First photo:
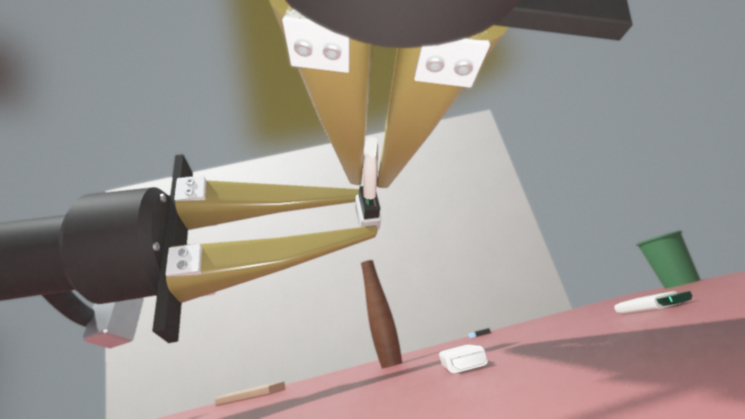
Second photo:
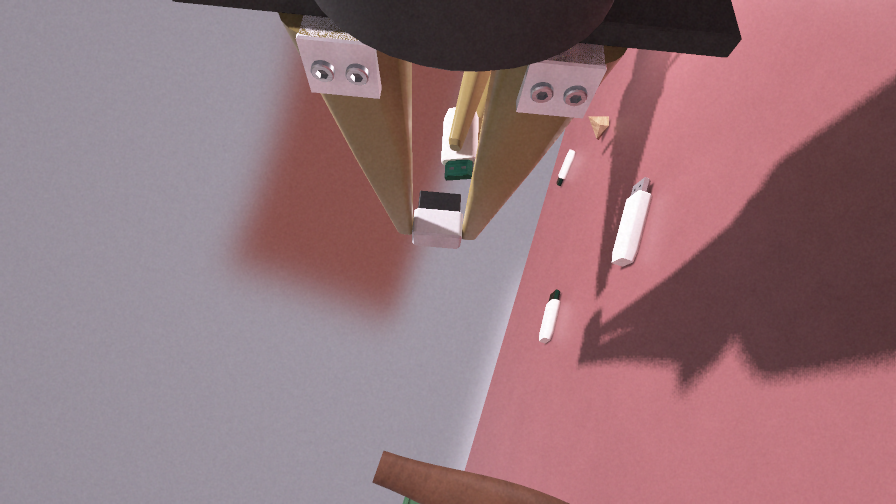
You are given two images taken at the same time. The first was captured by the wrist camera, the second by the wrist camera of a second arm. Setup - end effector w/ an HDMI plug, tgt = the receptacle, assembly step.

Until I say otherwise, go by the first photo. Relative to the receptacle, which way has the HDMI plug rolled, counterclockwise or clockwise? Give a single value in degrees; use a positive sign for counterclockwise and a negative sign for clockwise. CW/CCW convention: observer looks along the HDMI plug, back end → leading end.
-16
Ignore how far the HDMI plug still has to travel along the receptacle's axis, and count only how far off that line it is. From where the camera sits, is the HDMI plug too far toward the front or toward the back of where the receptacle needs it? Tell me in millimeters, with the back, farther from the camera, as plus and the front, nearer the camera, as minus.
-8.3 mm
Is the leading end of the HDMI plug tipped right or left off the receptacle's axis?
right
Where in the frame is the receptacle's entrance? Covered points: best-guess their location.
(369, 197)
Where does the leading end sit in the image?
(370, 196)
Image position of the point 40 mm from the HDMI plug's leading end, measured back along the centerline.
(371, 148)
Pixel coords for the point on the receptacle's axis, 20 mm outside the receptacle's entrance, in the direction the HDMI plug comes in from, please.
(372, 176)
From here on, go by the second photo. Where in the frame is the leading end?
(458, 177)
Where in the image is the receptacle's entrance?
(440, 198)
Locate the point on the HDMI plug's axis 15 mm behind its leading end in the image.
(459, 152)
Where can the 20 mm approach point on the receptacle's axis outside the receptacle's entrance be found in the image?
(443, 164)
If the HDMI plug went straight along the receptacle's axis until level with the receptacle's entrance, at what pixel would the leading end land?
(456, 197)
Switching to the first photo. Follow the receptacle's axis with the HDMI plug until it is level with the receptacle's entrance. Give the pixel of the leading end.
(369, 207)
